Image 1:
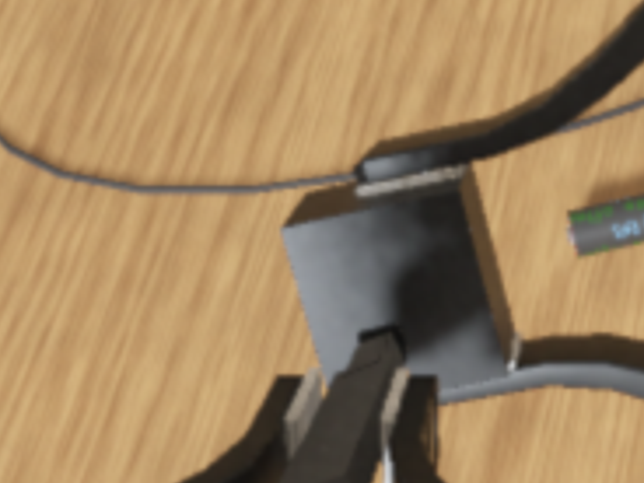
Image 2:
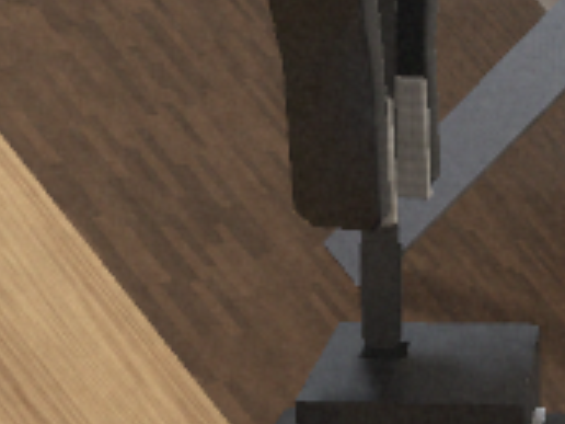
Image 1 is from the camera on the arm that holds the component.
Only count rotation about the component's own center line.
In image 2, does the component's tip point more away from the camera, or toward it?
Away
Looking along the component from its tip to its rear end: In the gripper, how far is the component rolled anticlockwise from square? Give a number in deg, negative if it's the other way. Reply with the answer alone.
-23
